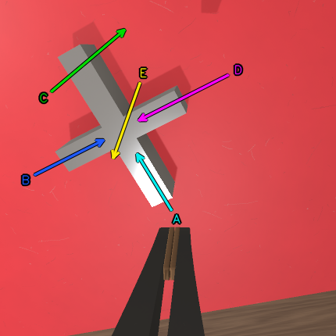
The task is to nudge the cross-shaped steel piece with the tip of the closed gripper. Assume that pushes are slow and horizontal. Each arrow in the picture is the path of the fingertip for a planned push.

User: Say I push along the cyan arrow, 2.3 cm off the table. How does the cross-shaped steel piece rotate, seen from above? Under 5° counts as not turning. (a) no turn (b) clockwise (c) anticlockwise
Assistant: a
